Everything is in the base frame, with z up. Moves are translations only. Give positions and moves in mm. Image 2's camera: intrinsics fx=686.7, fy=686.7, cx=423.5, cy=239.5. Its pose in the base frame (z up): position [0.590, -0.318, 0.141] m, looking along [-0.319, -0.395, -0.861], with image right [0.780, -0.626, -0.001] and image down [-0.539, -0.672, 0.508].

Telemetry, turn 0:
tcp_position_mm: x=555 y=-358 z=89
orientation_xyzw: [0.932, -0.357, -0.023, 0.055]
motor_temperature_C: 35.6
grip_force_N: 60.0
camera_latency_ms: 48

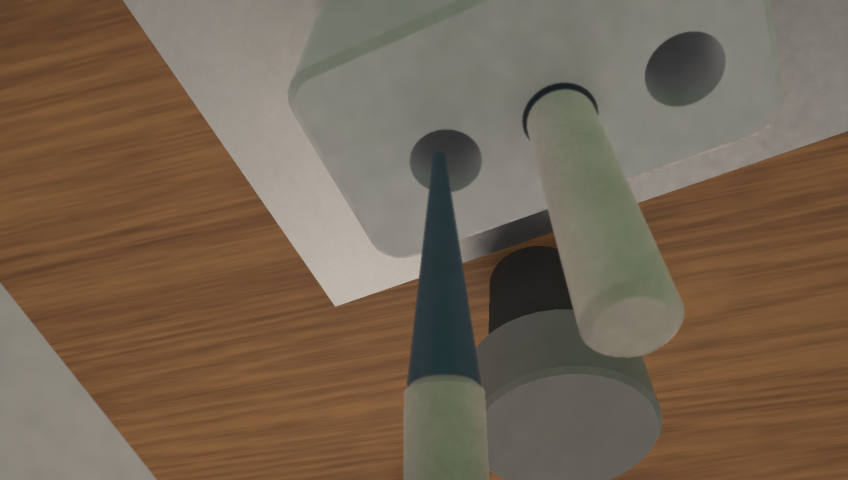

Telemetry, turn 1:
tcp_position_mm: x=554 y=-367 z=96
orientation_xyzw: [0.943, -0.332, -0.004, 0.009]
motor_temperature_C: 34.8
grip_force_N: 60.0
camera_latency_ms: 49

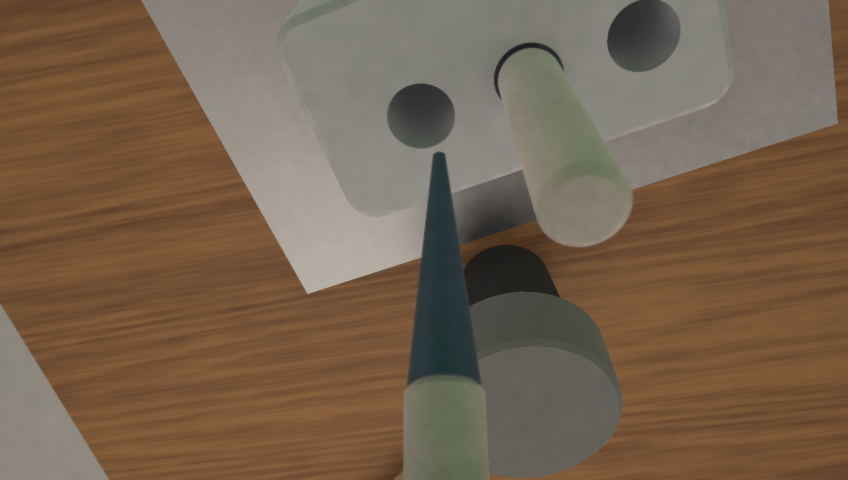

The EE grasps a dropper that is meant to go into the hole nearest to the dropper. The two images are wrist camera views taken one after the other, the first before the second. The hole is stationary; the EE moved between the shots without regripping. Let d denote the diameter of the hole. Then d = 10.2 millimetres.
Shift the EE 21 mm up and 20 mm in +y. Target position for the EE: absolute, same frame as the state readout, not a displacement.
x=554 y=-347 z=117
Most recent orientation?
[0.943, -0.332, -0.004, 0.009]
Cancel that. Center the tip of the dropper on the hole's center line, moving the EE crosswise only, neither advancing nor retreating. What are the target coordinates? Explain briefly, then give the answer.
Now at x=554 y=-367 z=96
Move by x=-1 y=3 z=0
x: 554 - 1 = 553
y: -367 + 3 = -364
z: 96 + 0 = 96
Final answer: x=553 y=-364 z=96
